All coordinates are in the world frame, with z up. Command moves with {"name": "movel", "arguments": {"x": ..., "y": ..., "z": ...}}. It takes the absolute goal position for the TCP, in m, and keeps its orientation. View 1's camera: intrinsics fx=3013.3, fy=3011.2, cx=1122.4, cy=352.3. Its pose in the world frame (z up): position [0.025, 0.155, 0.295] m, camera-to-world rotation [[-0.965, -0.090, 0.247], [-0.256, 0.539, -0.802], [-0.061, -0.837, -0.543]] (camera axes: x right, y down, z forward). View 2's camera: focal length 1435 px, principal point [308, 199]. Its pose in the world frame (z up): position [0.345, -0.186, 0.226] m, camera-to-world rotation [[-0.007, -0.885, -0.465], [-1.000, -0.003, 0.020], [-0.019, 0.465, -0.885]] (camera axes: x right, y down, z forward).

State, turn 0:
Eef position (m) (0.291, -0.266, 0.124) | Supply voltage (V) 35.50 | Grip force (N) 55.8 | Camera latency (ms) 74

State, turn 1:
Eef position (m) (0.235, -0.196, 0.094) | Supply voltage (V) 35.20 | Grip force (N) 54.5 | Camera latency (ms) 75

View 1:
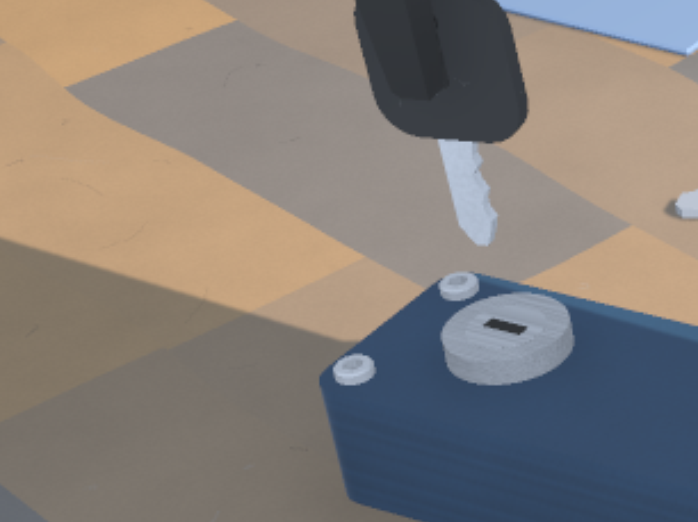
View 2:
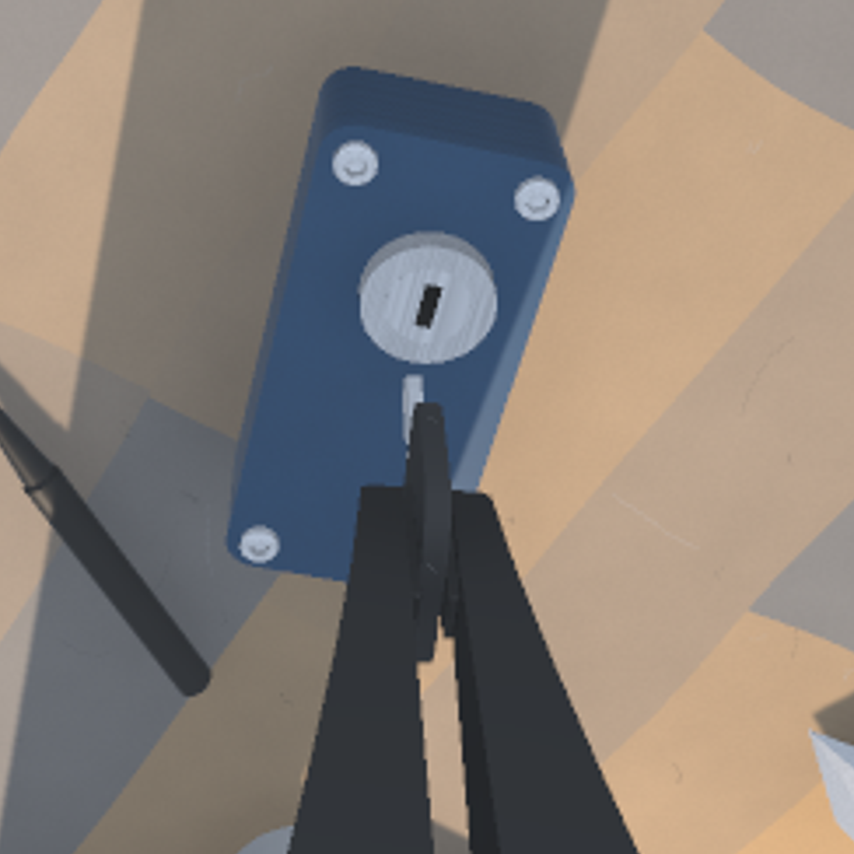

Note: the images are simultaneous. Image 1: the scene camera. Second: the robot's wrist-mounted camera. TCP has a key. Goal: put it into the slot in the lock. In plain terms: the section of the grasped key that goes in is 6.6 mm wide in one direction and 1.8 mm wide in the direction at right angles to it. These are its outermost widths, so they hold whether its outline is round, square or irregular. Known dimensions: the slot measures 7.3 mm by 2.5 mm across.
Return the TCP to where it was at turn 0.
{"name": "movel", "arguments": {"x": 0.291, "y": -0.266, "z": 0.124}}

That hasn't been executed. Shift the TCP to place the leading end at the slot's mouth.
{"name": "movel", "arguments": {"x": 0.236, "y": -0.199, "z": 0.077}}
